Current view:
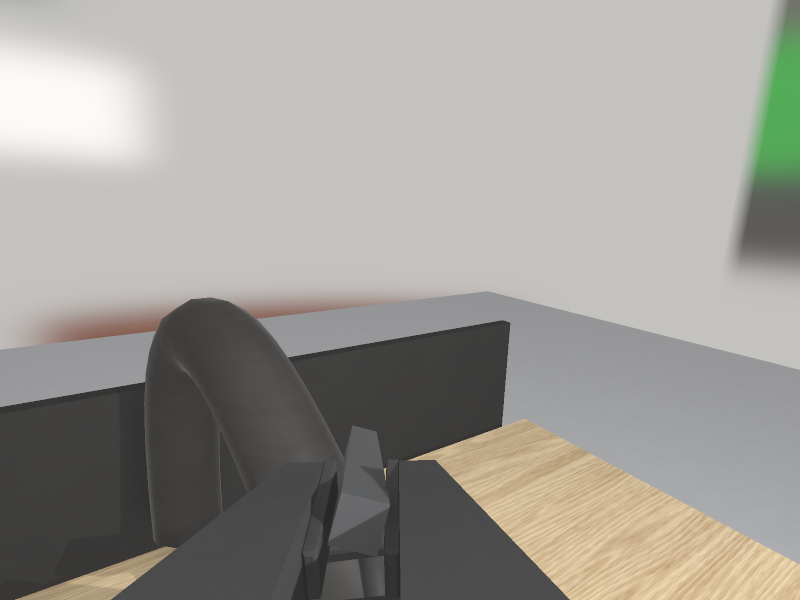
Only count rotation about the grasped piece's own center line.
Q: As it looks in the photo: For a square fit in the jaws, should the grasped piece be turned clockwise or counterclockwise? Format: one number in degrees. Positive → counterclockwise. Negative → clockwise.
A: +16
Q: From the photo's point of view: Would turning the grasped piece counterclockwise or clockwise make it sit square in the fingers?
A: counterclockwise
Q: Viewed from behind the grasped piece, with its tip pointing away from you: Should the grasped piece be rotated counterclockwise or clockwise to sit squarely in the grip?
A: counterclockwise
